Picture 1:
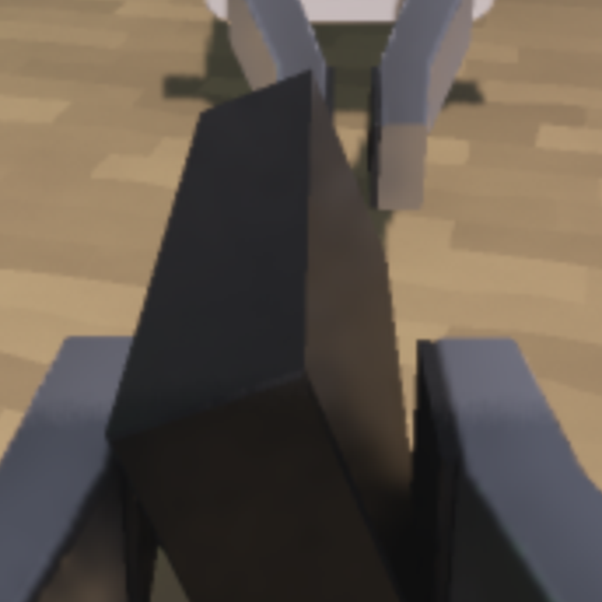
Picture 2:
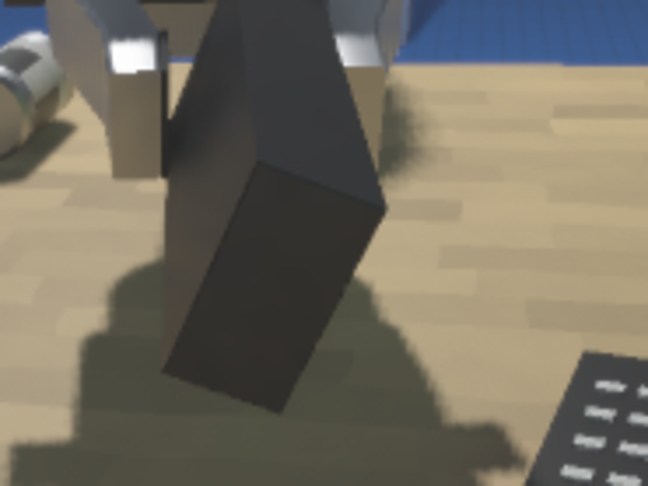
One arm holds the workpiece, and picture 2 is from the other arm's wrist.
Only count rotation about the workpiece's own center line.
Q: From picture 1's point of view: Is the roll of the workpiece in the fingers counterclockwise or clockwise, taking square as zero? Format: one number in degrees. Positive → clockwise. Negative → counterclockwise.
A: -22
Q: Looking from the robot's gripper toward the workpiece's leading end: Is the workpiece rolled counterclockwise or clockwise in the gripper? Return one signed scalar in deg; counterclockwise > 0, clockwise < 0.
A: 22
